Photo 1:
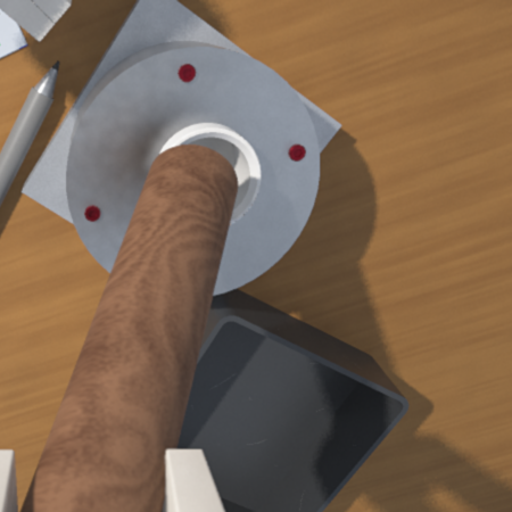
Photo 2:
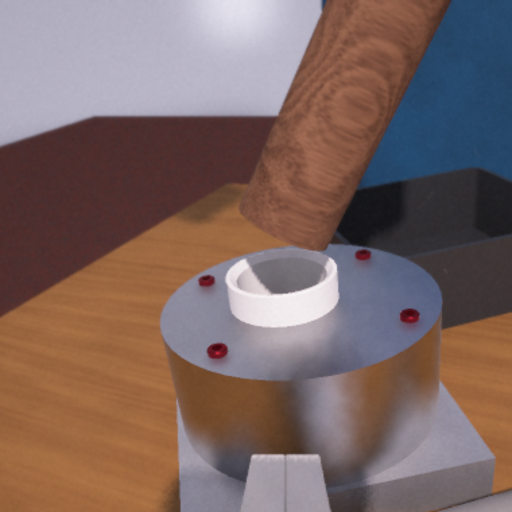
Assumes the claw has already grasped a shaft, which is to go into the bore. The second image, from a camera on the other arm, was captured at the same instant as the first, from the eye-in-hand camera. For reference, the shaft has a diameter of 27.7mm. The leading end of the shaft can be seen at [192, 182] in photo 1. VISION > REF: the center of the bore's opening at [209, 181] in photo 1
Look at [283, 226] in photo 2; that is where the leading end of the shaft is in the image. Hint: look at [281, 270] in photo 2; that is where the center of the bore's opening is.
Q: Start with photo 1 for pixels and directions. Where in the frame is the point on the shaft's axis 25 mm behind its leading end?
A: [176, 237]
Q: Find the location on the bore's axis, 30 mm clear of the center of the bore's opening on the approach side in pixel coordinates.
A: [226, 206]
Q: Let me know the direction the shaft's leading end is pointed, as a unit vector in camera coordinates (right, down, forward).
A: [0.28, -0.74, 0.61]
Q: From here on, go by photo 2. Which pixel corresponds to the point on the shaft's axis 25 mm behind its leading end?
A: [321, 145]
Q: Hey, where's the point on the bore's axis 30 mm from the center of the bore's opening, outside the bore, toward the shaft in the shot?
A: [270, 176]
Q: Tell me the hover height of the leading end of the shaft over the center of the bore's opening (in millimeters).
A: 17.7
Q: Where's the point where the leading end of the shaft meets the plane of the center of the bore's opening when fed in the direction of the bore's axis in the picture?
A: [289, 282]
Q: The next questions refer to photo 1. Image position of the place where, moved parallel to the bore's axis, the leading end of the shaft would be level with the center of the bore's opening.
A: [185, 169]
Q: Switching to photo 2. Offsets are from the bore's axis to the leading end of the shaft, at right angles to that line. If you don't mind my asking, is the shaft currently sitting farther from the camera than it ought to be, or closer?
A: closer
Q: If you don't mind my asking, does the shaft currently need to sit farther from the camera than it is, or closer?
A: farther
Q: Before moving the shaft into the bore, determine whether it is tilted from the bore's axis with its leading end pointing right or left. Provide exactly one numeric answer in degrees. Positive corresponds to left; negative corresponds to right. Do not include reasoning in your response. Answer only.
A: 30
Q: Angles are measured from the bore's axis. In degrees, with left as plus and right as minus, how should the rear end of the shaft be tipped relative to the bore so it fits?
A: +30°
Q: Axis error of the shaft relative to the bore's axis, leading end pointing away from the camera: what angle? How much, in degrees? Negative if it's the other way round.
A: -3
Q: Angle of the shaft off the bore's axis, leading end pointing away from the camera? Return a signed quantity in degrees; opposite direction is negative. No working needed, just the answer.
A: -3
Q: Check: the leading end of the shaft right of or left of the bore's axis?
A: Right
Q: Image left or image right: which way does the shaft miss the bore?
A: Image right
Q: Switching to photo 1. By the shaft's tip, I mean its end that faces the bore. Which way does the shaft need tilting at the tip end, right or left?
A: Left
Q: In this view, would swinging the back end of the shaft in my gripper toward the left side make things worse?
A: Yes
